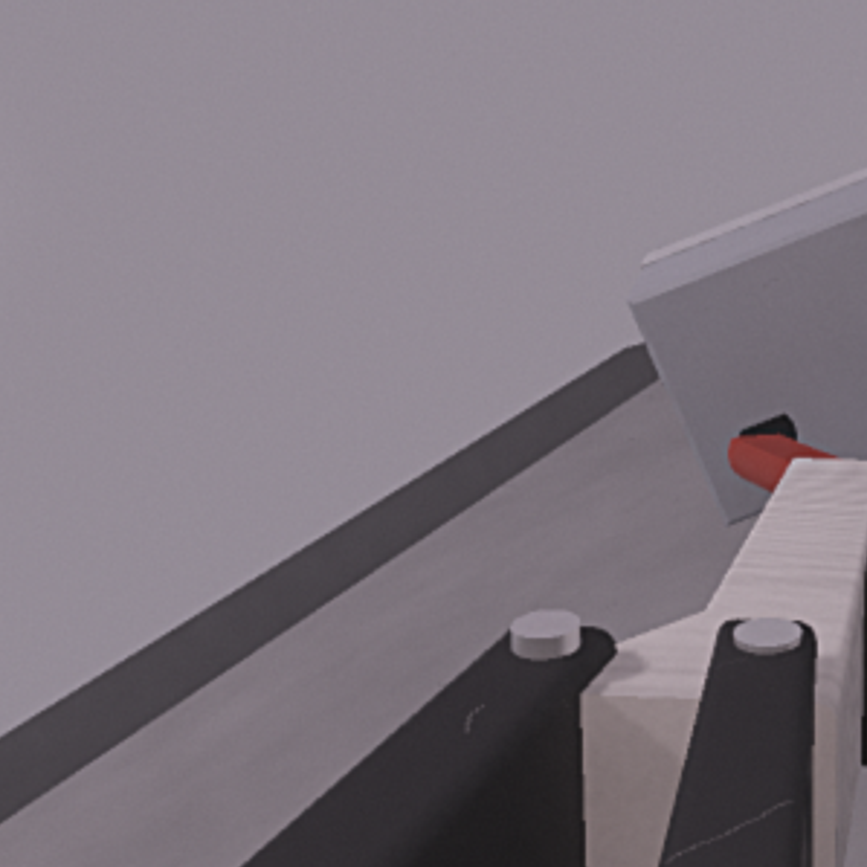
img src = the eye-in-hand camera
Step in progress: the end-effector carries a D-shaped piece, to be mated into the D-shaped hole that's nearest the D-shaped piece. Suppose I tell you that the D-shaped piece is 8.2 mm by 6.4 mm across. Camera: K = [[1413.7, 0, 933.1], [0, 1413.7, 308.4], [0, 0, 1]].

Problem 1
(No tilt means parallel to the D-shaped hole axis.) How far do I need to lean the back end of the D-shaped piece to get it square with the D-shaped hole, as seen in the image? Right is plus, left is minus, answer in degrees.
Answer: -18°

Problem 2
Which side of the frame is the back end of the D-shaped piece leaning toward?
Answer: Right

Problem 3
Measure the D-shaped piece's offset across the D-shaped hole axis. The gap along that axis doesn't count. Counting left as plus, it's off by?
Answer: 1.9 mm

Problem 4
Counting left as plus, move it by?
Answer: -1.9 mm

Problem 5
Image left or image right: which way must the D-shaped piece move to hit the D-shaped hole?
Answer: Image right

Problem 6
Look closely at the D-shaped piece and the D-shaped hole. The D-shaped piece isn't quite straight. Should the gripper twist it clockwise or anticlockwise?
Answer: anticlockwise

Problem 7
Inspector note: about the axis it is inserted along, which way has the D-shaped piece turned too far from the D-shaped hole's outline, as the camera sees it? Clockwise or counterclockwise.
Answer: clockwise

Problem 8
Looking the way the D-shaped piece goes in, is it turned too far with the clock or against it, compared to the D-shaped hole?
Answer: With it

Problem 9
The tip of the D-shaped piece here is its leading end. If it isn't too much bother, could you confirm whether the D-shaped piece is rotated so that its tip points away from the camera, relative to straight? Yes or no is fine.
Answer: Yes

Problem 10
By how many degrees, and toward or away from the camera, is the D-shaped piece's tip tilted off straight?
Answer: 8 degrees, away from the camera.
